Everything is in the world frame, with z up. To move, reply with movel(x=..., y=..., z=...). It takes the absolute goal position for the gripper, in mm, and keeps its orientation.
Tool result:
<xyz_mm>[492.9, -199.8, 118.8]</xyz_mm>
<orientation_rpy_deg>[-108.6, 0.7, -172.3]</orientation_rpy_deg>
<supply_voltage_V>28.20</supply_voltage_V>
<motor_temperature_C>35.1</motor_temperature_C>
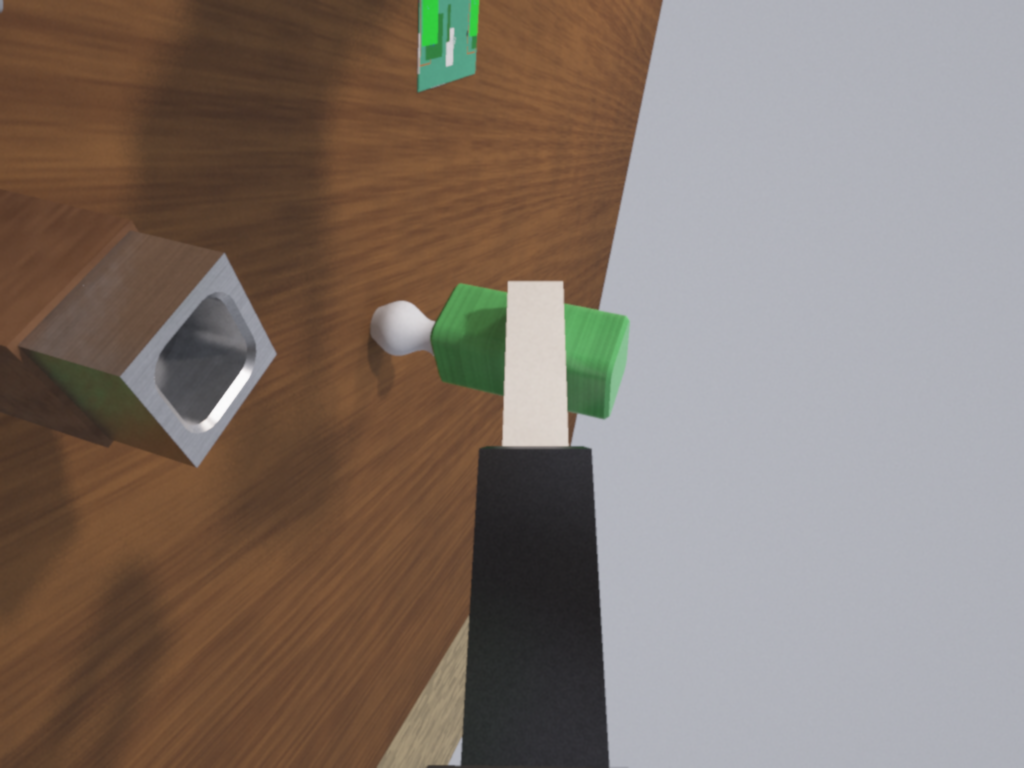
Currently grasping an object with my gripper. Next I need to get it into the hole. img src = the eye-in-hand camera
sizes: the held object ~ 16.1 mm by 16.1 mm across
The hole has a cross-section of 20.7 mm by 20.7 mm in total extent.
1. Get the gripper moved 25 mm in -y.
movel(x=492.9, y=-224.8, z=118.8)
